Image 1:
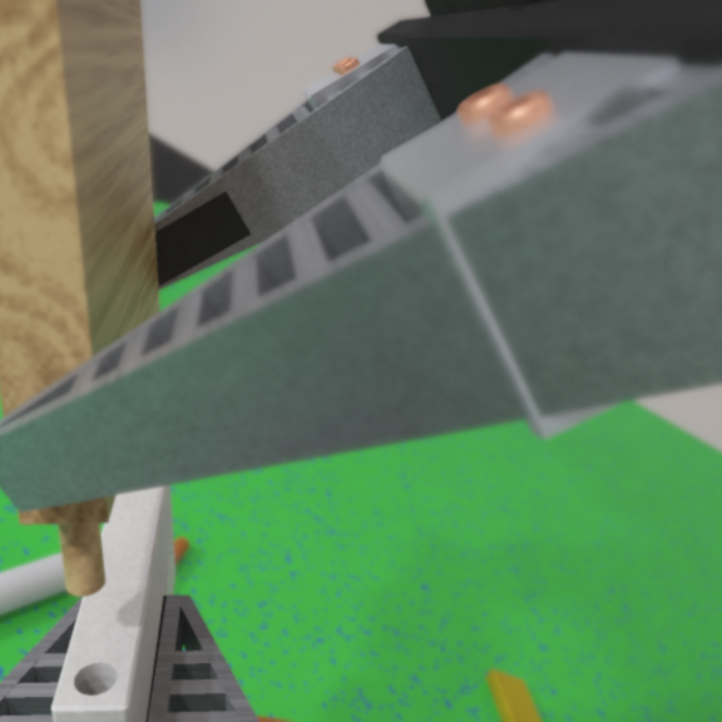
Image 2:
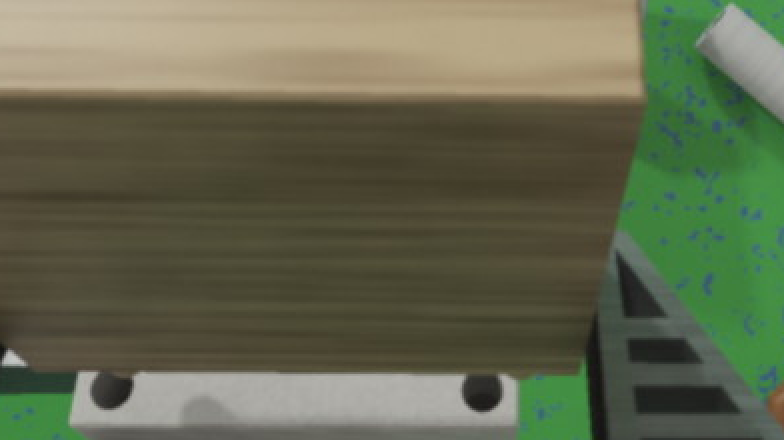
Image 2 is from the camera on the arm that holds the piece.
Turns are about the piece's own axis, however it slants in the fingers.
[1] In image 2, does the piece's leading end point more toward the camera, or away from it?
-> away
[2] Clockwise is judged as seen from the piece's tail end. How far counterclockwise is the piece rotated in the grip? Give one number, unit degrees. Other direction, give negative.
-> 0
